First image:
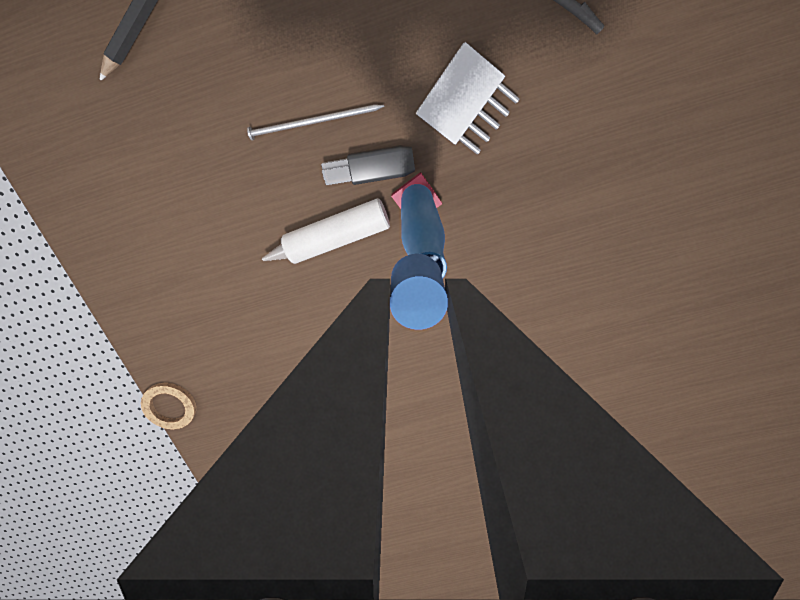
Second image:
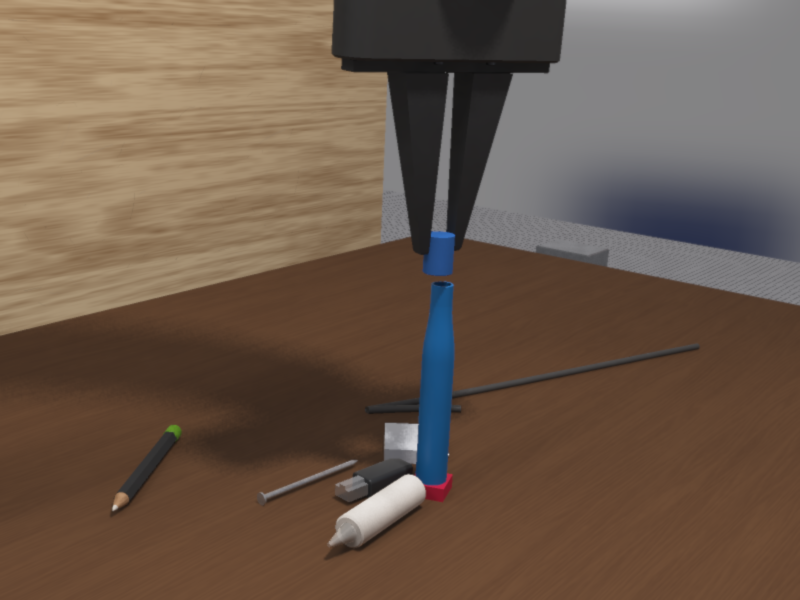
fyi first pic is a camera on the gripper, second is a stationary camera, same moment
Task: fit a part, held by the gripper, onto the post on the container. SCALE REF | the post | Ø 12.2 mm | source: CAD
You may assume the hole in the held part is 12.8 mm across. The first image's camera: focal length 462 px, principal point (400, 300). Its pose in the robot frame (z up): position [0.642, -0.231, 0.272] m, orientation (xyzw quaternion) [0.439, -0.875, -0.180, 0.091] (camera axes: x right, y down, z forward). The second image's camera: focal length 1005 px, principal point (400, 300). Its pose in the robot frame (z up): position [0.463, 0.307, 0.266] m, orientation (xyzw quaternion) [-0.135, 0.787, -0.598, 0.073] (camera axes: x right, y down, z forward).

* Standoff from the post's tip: 7 mm
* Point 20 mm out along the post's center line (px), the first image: (432, 290)
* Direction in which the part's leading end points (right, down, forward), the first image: [0.00, -0.40, 0.92]
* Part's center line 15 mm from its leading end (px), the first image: (418, 295)
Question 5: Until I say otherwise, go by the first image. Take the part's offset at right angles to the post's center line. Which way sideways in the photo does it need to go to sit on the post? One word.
right
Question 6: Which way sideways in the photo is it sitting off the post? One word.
left
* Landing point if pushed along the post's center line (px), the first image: (415, 270)
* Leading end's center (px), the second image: (437, 272)
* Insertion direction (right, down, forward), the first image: [0.00, -0.40, 0.92]
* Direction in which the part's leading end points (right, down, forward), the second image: [-0.05, 0.96, 0.27]
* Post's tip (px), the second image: (442, 284)
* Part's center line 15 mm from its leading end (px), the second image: (439, 245)
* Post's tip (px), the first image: (428, 268)
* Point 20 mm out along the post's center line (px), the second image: (444, 248)
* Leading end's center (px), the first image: (416, 277)
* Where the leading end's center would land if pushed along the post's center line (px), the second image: (436, 285)
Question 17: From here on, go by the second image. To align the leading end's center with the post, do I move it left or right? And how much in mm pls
3 mm right
